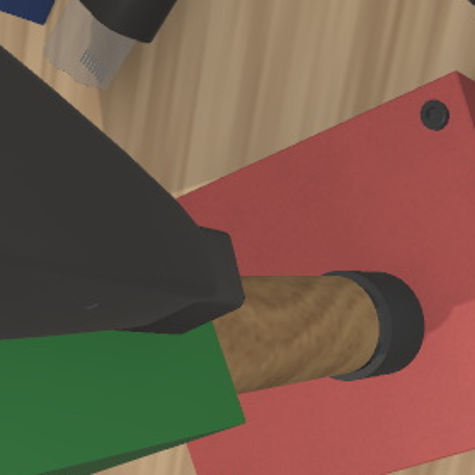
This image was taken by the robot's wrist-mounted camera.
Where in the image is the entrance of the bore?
(343, 326)

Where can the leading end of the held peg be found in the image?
(336, 325)

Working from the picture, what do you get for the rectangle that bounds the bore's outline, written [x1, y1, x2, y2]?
[303, 279, 384, 372]

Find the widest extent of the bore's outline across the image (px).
94 px

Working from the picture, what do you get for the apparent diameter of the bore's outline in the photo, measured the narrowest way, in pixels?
80 px

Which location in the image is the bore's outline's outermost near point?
(383, 323)

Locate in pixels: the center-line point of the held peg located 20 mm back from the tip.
(225, 335)

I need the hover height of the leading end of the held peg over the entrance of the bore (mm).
7.1 mm

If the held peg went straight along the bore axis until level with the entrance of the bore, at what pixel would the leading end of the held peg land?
(366, 323)

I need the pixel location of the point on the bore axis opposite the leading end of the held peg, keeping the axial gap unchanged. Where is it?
(312, 328)

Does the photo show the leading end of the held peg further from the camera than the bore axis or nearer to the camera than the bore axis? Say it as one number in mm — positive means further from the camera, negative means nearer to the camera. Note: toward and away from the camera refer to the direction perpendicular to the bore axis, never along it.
-4.3

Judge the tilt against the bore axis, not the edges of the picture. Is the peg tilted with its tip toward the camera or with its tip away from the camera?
It's tilted 2.1° with its tip toward the camera.

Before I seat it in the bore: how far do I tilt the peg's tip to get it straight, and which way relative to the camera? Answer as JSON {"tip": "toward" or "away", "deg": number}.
{"tip": "away", "deg": 2.1}

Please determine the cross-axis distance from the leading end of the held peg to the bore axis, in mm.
4.3 mm
